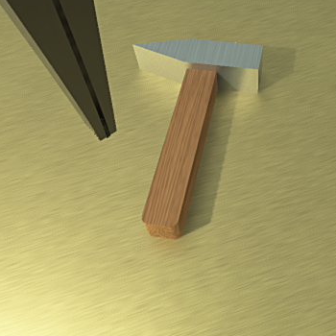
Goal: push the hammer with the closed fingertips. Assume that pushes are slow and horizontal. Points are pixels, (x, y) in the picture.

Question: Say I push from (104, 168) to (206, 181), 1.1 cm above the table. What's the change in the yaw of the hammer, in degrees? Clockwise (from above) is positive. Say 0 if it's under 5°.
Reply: -21
